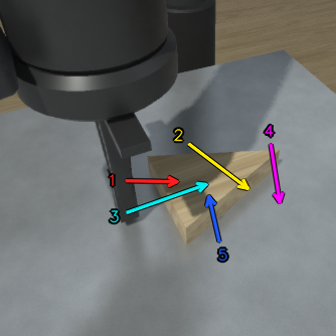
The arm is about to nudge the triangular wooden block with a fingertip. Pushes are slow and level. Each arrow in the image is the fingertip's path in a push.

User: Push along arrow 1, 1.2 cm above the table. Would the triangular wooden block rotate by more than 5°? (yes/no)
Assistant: no
